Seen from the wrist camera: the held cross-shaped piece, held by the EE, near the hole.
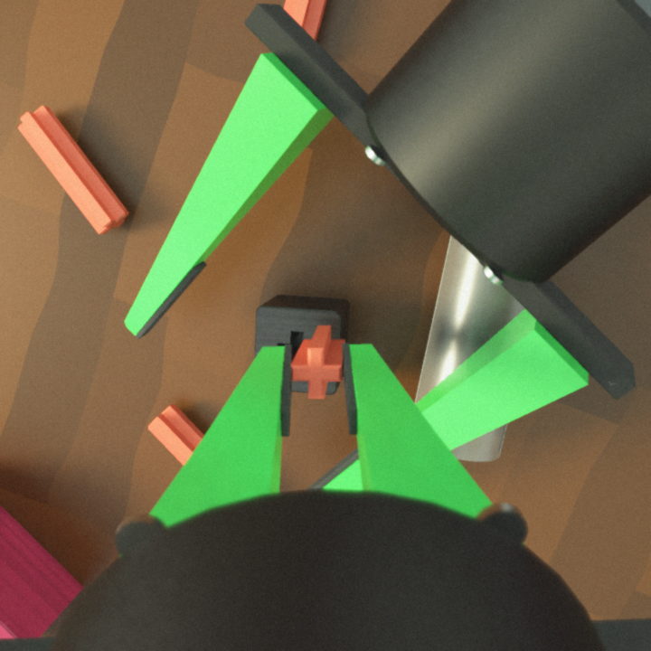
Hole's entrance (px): (296, 350)
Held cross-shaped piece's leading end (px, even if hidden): (324, 345)
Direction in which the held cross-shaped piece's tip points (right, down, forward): [0.04, -0.12, 0.99]
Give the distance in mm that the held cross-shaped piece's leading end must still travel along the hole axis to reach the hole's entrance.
Unclear from nearly end-on: about 0 to 15 mm. A side view would help.
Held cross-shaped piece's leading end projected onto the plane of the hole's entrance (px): (329, 338)
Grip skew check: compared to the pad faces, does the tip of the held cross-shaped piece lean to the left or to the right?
Right
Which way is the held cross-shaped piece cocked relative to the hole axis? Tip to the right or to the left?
Left
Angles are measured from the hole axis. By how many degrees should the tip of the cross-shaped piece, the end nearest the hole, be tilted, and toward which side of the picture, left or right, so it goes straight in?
5° to the right
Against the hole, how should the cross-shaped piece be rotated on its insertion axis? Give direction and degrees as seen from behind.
Clockwise 4°
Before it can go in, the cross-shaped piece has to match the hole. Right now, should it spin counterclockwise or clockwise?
clockwise
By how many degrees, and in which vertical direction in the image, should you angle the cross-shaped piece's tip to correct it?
3° up
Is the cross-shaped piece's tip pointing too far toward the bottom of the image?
Yes
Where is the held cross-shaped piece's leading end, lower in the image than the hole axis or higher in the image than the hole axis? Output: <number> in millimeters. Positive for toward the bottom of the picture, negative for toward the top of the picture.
-3.6
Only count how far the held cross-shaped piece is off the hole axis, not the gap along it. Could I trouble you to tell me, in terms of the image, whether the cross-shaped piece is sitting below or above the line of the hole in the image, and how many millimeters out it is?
Above, 3.6 mm
